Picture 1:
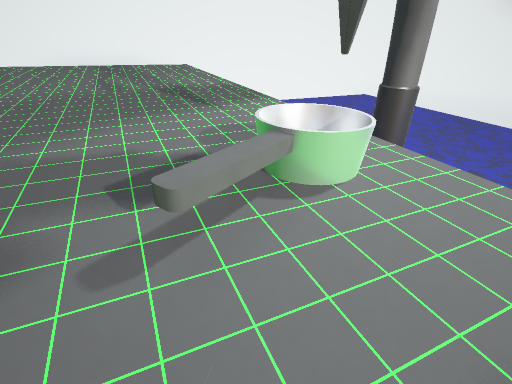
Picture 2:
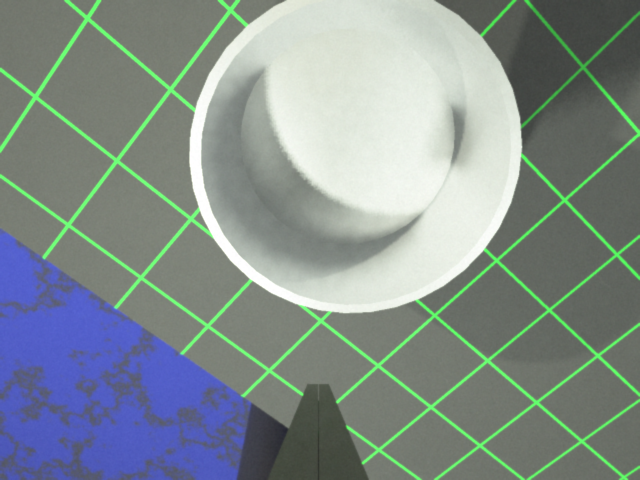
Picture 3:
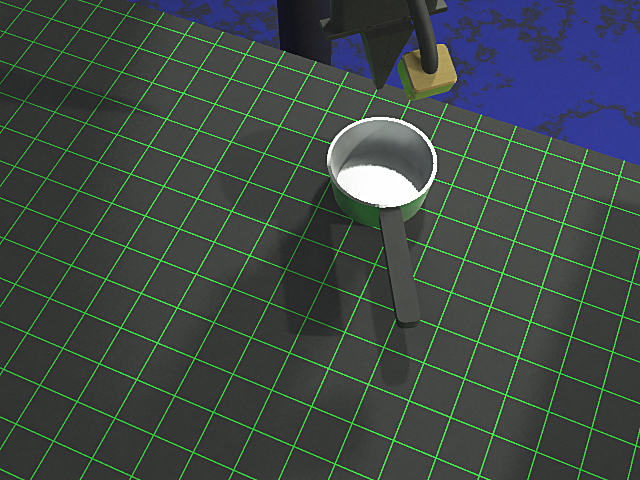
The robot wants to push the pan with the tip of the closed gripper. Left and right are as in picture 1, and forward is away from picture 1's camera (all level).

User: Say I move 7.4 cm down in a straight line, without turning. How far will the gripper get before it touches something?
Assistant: About 5.2 cm
